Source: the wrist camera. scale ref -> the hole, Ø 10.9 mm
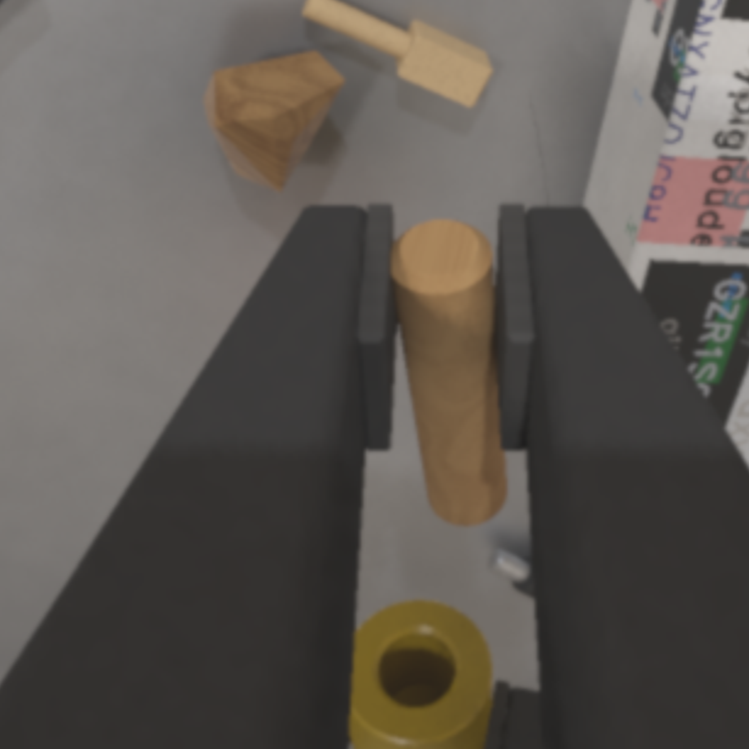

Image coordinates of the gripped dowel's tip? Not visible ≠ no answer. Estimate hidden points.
(467, 496)
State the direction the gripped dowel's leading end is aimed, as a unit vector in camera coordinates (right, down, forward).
[0.07, 0.69, 0.72]
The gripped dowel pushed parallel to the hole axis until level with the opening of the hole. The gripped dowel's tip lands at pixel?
(467, 660)
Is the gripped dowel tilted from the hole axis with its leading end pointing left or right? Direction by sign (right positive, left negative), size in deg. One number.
4
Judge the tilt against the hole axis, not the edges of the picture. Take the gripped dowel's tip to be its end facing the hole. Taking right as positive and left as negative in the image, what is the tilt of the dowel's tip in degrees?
4°
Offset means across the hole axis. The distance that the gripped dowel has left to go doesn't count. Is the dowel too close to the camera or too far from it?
Too far
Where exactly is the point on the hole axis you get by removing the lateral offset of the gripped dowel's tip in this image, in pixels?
(406, 503)
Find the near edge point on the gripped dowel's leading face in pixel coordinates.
(469, 522)
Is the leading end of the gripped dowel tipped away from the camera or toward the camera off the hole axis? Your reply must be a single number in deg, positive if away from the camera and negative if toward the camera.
3
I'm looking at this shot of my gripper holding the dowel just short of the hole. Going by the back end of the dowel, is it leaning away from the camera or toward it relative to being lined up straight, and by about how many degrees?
Toward the camera, 3°
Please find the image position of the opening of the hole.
(416, 666)
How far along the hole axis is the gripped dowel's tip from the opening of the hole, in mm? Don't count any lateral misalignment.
39 mm
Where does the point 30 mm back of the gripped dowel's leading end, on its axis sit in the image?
(447, 322)
